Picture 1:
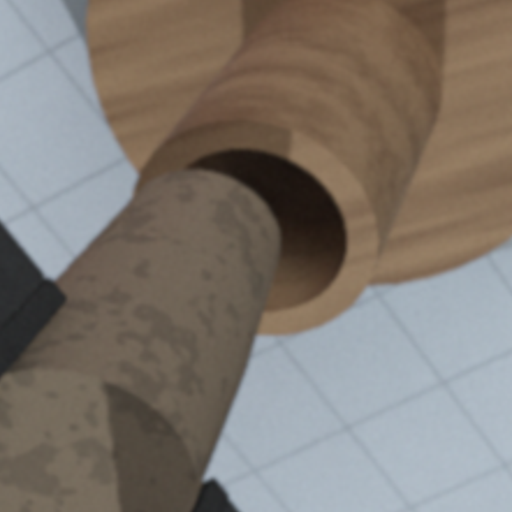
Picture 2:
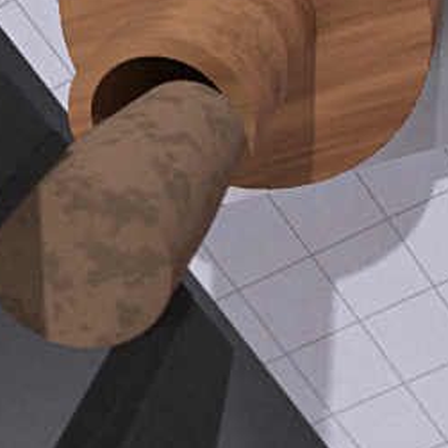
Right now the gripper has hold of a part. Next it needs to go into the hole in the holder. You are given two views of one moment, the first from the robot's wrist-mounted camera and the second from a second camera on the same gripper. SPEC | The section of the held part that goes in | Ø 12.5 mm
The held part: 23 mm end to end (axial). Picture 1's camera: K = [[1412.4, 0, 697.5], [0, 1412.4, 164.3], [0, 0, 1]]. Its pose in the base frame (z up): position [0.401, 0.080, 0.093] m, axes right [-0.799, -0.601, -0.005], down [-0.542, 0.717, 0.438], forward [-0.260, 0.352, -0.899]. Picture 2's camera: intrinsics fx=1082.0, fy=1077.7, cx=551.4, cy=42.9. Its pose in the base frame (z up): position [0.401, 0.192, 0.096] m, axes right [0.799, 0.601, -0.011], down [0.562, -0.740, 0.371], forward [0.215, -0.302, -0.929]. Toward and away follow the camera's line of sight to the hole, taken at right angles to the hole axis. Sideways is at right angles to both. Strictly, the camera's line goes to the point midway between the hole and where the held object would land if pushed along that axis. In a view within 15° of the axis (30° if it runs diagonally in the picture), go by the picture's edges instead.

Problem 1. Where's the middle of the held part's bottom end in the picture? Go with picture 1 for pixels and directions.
(204, 235)
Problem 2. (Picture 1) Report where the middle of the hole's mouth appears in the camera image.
(254, 232)
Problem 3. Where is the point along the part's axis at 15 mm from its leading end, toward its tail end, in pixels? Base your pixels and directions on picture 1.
(126, 372)
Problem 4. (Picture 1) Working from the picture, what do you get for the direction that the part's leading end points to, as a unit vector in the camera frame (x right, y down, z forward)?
[0.00, -0.49, 0.87]
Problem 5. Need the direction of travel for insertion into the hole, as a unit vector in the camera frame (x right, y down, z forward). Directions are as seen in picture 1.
[0.00, -0.44, 0.90]
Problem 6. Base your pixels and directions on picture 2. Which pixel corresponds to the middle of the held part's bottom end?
(188, 134)
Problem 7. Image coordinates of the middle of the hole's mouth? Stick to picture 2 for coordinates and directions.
(161, 120)
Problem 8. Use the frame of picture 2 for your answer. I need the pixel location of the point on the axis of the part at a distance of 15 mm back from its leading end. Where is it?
(123, 211)
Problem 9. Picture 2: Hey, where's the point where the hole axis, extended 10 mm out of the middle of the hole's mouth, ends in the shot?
(119, 173)
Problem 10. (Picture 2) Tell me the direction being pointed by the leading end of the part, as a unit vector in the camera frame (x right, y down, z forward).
[0.02, -0.31, 0.95]
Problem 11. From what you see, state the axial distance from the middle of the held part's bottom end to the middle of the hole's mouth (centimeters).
0.2
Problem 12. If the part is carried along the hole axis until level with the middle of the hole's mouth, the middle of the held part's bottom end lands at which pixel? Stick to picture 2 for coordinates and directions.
(194, 126)
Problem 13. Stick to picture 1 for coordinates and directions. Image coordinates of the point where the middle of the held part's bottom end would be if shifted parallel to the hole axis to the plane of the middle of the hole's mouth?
(211, 224)
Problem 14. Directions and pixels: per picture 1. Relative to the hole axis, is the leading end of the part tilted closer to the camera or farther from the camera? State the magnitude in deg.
2.6° closer
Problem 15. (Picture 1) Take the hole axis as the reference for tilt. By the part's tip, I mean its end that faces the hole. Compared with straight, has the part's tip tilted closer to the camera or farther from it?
Closer to the camera.
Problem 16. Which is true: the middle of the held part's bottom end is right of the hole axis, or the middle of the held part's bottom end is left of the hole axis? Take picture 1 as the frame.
left
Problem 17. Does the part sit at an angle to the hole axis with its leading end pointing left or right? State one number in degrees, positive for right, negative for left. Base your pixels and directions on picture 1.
-2.2
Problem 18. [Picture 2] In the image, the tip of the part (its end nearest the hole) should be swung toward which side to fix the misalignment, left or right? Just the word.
left
